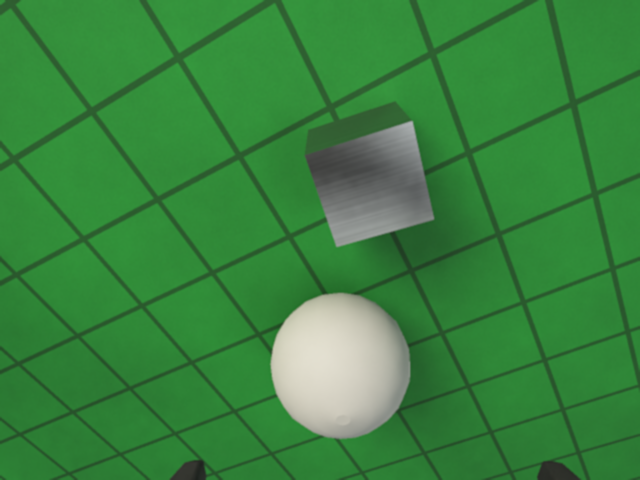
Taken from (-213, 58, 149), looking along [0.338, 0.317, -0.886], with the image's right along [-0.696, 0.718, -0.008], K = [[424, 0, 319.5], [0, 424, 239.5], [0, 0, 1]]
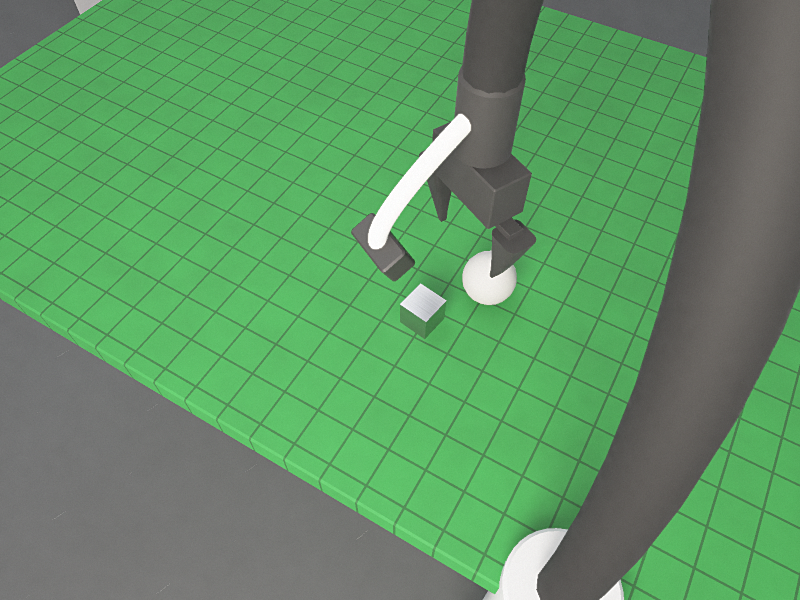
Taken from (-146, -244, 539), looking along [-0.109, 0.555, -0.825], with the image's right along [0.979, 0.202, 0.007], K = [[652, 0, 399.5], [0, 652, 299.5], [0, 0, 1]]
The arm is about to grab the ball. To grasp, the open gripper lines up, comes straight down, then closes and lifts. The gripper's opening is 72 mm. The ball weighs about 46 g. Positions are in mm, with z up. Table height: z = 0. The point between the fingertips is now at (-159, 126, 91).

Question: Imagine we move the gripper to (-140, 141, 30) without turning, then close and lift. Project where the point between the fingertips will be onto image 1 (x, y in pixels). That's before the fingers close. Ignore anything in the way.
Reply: (345, 355)

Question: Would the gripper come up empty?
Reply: No
